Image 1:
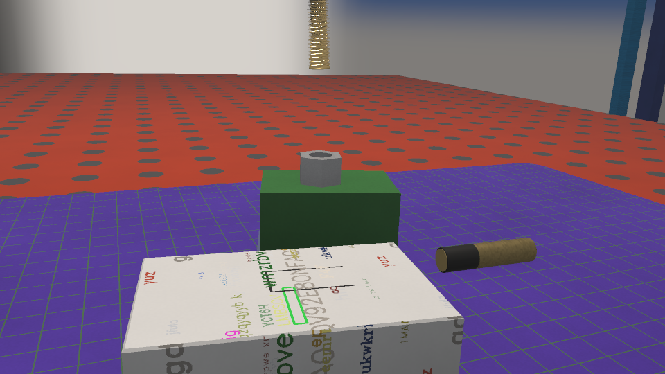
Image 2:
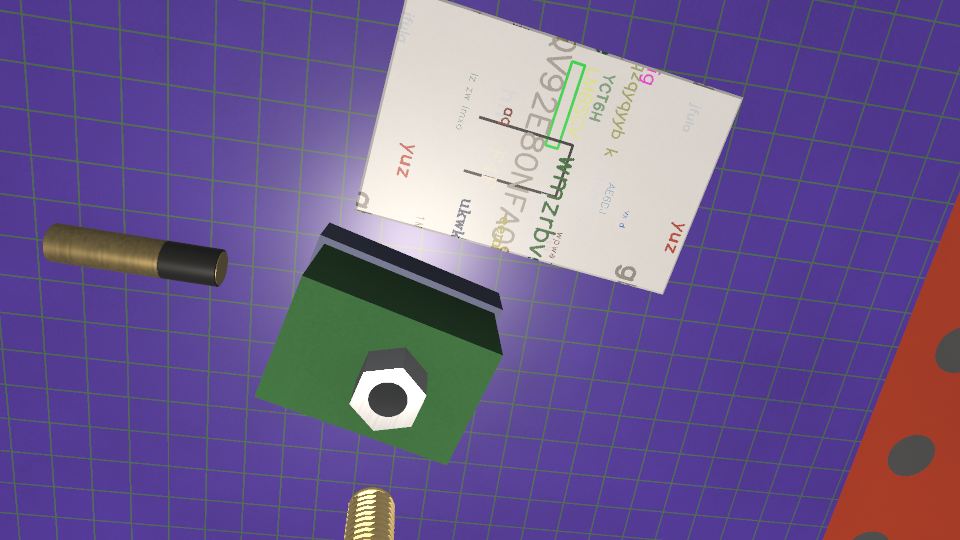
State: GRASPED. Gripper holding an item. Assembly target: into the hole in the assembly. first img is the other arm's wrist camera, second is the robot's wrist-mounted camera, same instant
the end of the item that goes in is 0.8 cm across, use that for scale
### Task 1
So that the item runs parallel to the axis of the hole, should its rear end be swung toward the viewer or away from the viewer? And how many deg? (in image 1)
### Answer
2° away

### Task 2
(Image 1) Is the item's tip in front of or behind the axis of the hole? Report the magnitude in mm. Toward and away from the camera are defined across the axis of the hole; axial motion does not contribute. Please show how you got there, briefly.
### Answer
Image 1: tip at (319,68), hole at (320,154)
Image 2: tip at (371,504), hole at (387,399)
Let g be the gap along the axis, d the offset away from image 1's camera, and s the offset to the right in image 1
s ≈ -1.1 mm
In image 1 it looks 30.8 mm out along the axis: 0.98 g + 0.22 d = 30.8
In image 2 it looks 17.8 mm out along the axis: 0.5 g + 0.82 d - 0.26 s = 17.8
Solving: g = 30.9 mm, d = 2.5 mm
Final answer: 2.5 mm behind

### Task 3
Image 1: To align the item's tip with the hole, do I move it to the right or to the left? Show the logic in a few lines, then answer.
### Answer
Tip at (319,68), hole at (320,154)
Gap along the axis ≈ 31.0 mm
Pushed straight in, it lands at (317,153)
Its miss has a component of 3.0 px to the left
Scale that way ≈ 2.69 px/mm
Offset = 3.0 / 2.69 = 1.1 mm
Final answer: right

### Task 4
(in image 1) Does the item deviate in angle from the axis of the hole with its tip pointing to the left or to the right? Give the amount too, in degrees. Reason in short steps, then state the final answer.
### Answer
Tip at (319,68)
20 mm back along its center line: (318,9)
If it were straight, that would be at (321,9)
The difference has a component of 2.7 px to the left
At about 2.88 px/mm, that's 2.7 / 2.88 = 0.9 mm
Its rear end leans asin(0.9 / 20) = 3° that way, so its tip points to the right
Final answer: 3° right

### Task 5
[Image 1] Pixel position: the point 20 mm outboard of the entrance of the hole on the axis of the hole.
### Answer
(321,100)

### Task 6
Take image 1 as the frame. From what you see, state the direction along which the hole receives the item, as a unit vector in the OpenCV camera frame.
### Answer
[-0.03, 0.96, 0.27]

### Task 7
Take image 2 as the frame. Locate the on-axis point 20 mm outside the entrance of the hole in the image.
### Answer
(378,454)

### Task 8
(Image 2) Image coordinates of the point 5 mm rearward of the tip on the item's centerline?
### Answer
(370,524)

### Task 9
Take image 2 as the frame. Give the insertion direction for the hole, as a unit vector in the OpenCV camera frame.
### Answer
[-0.05, -0.31, 0.95]

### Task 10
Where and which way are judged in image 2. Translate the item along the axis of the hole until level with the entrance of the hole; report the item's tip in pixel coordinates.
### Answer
(387,410)
